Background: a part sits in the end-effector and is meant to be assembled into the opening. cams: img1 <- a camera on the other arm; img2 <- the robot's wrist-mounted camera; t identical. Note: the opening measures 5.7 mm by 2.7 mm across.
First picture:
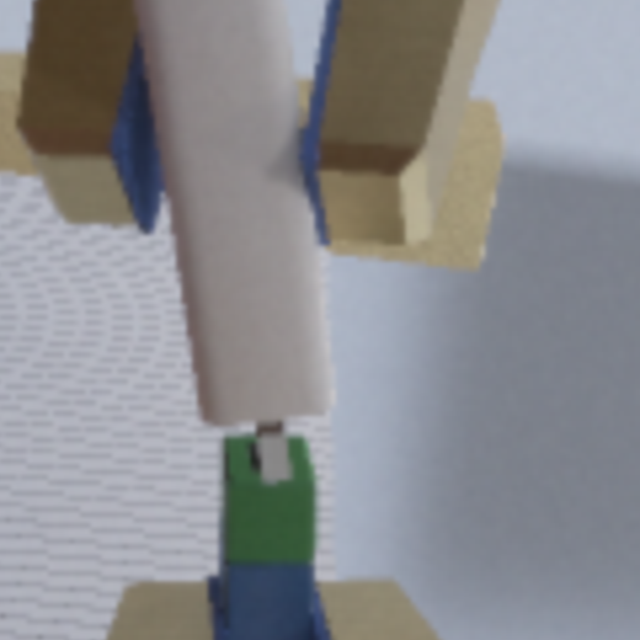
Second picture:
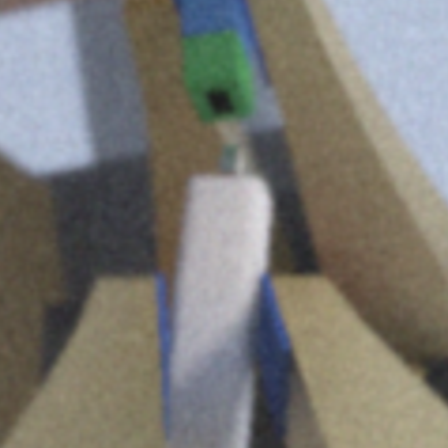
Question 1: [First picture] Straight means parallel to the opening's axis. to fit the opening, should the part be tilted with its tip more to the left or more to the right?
left
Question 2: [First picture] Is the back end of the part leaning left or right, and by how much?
Left, 8°
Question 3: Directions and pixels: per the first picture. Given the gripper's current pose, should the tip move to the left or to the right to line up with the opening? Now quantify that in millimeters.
1 mm left
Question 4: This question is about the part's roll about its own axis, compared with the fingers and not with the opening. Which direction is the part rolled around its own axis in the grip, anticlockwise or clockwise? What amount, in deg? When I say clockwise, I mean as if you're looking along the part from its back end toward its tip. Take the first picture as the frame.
Hard to tell from this view: probably between 3 degrees clockwise and 32 degrees anticlockwise. A closer look or another angle would help.
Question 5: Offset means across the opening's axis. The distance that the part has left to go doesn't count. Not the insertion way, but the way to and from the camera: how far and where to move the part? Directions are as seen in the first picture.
8 mm farther from the camera
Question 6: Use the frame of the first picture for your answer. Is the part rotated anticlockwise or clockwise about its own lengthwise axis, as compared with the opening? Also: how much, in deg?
Unclear from this view: somewhere between 7 degrees clockwise and 29 degrees anticlockwise. I'd look again from closer, or from another side.
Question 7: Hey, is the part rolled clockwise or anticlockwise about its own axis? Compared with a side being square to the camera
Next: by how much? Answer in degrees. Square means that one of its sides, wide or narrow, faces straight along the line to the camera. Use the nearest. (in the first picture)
Hard to tell from this view: probably between 20 degrees clockwise and 15 degrees anticlockwise. I'd look again from closer, or from another side.
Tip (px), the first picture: [276, 467]
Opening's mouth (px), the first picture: [268, 457]
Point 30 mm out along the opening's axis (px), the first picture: [274, 64]
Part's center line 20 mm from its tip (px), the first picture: [239, 194]
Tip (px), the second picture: [233, 153]
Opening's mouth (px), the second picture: [220, 102]
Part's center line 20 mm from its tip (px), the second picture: [217, 306]
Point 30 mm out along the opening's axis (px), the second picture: [230, 344]
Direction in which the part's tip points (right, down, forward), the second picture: [0.13, -0.92, 0.37]
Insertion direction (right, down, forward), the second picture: [-0.01, -0.91, 0.41]
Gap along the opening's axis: 3 mm
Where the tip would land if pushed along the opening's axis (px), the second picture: [232, 134]
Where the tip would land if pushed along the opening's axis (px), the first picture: [275, 501]
